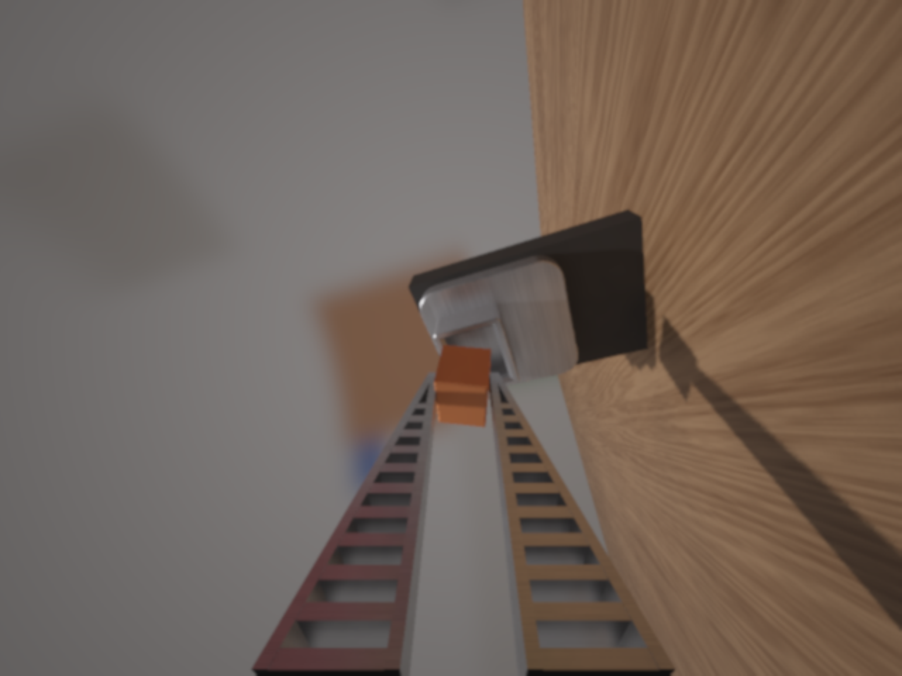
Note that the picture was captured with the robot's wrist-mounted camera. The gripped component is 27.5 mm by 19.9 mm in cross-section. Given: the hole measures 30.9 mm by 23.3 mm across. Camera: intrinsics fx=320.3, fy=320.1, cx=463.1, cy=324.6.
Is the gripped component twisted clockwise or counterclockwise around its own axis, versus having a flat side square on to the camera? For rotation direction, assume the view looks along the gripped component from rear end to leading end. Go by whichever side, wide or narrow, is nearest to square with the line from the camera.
Counterclockwise

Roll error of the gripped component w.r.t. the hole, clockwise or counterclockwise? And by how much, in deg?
Clockwise, 18°

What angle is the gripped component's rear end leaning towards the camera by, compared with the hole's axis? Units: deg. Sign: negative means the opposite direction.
-10

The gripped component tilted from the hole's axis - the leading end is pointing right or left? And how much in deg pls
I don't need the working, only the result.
Right, 6°

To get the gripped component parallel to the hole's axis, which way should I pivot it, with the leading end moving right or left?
Left

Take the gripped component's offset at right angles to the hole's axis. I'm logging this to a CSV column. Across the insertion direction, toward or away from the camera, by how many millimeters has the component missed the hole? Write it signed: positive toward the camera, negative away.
4

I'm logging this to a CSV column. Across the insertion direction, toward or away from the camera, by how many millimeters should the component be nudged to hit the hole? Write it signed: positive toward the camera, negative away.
-4

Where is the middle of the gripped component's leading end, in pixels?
(467, 367)

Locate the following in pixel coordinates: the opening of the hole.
(478, 360)

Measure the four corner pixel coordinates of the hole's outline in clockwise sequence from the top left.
(443, 340), (493, 327), (510, 378), (465, 389)

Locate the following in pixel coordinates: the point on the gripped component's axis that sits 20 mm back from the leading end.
(461, 406)

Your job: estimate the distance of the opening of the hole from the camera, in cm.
15.3 cm

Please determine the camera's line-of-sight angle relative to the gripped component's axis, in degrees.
50°

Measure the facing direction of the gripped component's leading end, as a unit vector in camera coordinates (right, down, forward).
[0.13, -0.66, 0.74]

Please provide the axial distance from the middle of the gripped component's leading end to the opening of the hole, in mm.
11 mm

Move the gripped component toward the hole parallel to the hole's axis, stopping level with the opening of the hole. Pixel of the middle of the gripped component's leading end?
(467, 353)

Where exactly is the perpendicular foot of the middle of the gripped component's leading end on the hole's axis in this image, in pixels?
(478, 375)

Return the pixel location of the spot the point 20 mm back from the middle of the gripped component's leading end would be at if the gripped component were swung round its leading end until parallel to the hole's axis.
(466, 400)
